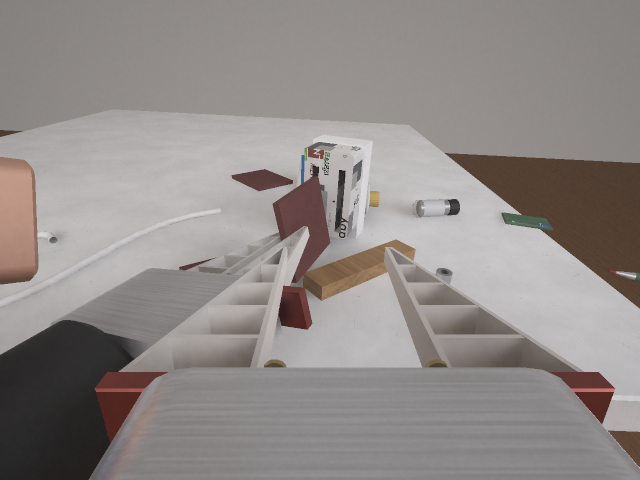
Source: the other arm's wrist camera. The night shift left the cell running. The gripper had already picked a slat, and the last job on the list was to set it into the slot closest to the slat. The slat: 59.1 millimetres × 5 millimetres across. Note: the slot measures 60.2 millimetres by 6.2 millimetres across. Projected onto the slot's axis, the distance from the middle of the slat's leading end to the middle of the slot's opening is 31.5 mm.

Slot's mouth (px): (339, 202)
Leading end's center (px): (321, 210)
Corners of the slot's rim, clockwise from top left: (339, 169), (345, 170), (340, 233), (334, 231)
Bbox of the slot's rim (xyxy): [334, 169, 345, 233]
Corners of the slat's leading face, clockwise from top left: (312, 176), (318, 176), (330, 242), (325, 242)
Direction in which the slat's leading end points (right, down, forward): [0.36, -0.40, 0.84]
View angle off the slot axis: 26°
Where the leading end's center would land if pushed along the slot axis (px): (334, 199)
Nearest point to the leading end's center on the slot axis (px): (328, 214)
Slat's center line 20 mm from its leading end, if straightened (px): (312, 219)
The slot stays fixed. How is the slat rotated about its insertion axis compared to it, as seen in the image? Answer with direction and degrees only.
counterclockwise 14 degrees
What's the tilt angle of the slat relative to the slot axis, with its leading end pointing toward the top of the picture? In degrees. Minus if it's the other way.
0
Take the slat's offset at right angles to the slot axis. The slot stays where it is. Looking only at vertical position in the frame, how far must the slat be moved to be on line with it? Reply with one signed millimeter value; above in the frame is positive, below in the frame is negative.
-2.6 mm
